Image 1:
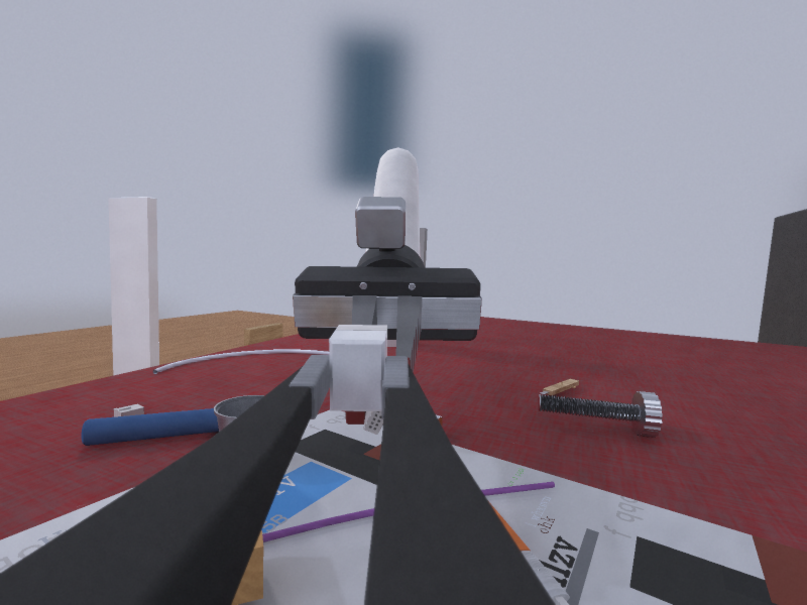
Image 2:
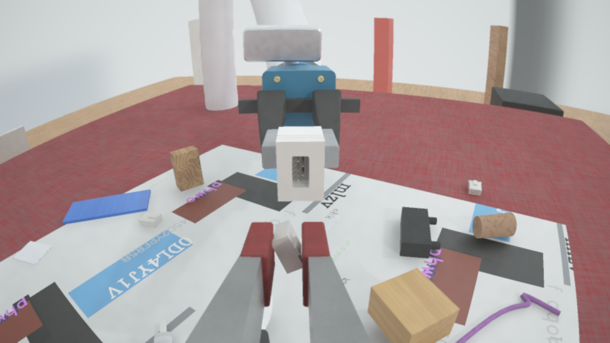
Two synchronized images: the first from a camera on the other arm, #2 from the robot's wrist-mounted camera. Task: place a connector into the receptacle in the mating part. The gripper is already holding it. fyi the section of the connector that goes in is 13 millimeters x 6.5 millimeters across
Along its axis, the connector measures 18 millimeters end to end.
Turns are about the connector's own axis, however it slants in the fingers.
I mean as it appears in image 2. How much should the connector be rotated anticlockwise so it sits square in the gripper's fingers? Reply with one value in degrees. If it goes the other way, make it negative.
-24
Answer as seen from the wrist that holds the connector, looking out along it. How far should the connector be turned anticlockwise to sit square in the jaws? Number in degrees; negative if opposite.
-24
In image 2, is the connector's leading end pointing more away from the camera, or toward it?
away
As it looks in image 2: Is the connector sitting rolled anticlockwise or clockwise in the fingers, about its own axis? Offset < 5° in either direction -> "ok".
anticlockwise
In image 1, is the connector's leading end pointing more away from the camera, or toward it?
toward
